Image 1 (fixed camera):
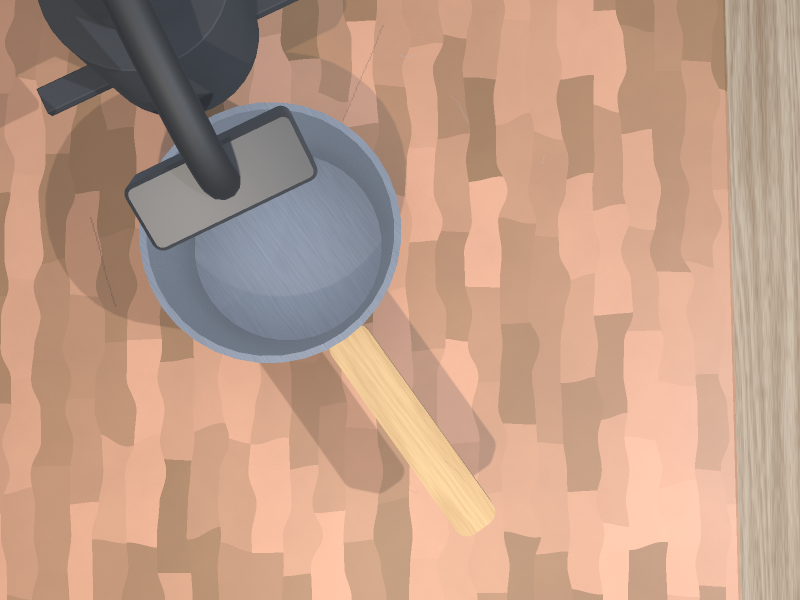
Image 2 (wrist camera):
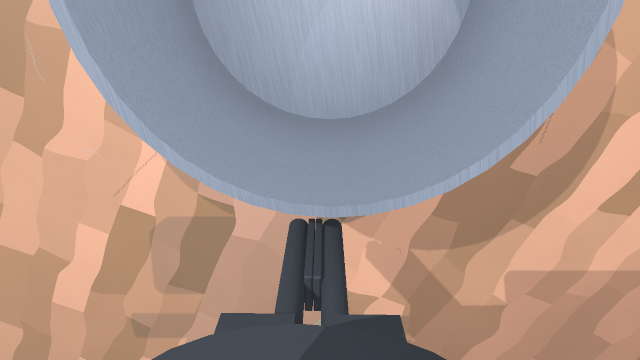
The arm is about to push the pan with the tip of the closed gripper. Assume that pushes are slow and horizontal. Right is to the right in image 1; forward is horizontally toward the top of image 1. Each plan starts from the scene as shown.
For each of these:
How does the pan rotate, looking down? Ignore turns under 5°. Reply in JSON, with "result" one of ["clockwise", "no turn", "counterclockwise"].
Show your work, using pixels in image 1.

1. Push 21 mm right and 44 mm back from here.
Center of mass: (289, 252)
Path: (216, 89) to (256, 173)
Looking along the push, its line passes 4 mm left of the center of mass.
That leaves almost no lever to turn it.
Answer: {"result": "no turn"}

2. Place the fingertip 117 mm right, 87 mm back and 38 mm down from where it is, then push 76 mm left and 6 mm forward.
Center of mass: (289, 252)
Path: (439, 263) to (304, 252)
Looking along the push, its line passes 2 mm right of the center of mass.
That leaves almost no lever to turn it.
Answer: {"result": "no turn"}

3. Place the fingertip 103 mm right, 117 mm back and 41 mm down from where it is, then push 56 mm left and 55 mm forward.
Center of mass: (289, 252)
Path: (414, 316) to (314, 219)
Looking along the push, its line passes 23 mm right of the center of mass.
Pushing on the right turns it counterclockwise.
Answer: {"result": "counterclockwise"}
